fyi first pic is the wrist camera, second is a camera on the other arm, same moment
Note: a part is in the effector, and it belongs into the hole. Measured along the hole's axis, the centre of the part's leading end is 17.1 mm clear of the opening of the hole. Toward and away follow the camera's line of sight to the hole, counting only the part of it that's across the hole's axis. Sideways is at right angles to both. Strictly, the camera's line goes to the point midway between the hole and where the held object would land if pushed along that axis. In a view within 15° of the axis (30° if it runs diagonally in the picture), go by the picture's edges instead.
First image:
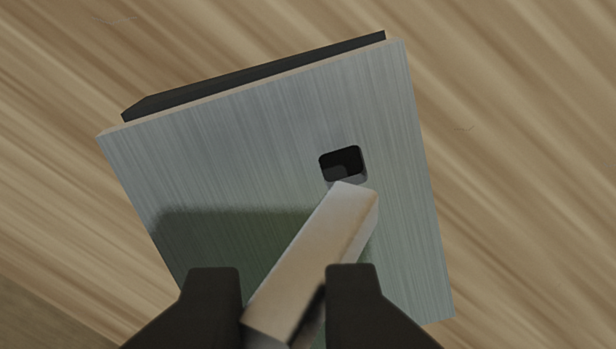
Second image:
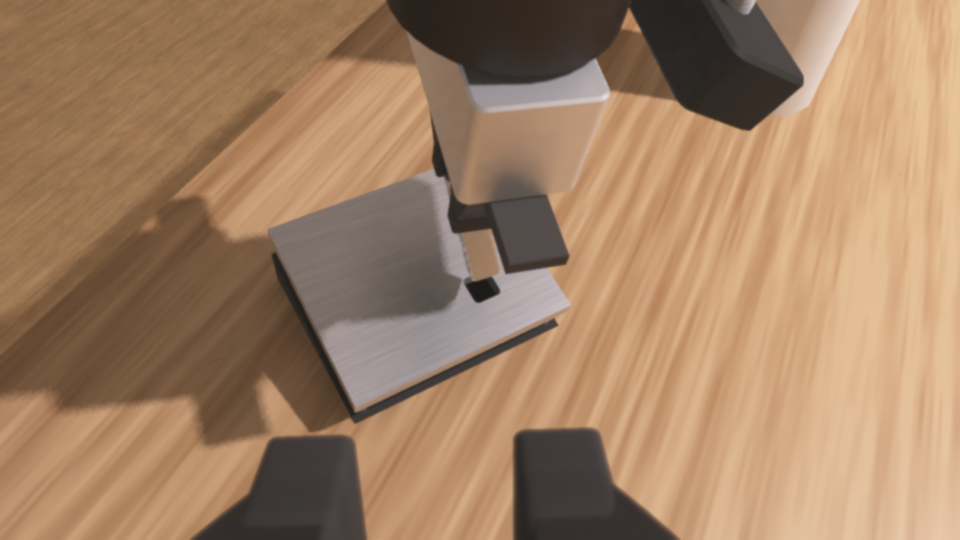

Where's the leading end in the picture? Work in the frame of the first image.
(355, 203)
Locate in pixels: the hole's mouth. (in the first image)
(343, 169)
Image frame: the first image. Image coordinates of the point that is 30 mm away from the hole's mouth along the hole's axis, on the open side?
(362, 221)
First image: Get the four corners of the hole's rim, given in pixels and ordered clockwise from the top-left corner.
(316, 156), (359, 142), (369, 181), (328, 193)
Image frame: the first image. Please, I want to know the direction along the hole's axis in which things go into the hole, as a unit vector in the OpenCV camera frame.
[-0.07, -0.42, 0.91]
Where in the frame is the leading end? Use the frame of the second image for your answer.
(483, 270)
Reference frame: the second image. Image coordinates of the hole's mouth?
(481, 286)
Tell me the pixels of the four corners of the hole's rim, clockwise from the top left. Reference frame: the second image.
(461, 279), (487, 268), (502, 292), (476, 304)
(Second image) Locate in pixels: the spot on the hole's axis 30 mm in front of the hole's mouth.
(493, 252)
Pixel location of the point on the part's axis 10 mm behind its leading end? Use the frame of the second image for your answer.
(478, 250)
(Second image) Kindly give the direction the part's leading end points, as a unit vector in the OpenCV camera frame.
[0.20, 0.82, 0.54]
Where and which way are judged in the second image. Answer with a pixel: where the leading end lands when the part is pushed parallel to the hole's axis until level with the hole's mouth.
(476, 288)
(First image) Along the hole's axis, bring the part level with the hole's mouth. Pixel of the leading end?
(345, 176)
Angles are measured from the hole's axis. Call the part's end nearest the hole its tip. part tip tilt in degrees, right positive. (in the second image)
26.8
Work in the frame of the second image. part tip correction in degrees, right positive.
-26.8
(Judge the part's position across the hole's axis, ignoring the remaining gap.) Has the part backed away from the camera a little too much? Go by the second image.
No
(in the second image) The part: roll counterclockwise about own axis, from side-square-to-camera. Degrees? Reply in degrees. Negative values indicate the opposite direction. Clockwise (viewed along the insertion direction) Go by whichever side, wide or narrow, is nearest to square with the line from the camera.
6.7
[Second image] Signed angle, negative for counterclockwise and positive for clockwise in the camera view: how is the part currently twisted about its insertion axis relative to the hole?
15.4°
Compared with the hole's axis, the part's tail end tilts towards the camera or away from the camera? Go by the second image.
away
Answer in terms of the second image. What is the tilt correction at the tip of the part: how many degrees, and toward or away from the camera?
22.8° away from the camera
